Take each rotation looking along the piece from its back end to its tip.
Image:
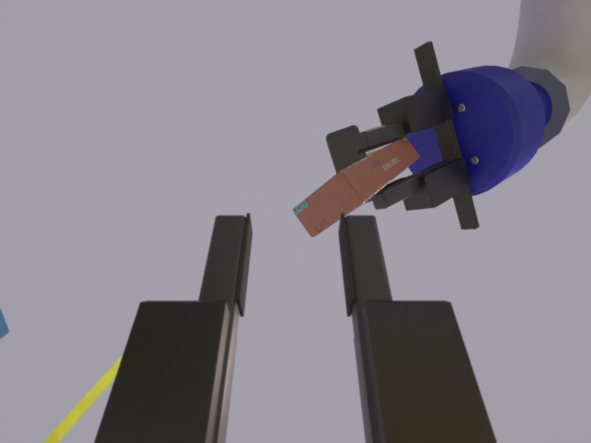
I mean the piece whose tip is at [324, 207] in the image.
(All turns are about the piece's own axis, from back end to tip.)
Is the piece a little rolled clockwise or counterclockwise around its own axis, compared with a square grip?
clockwise
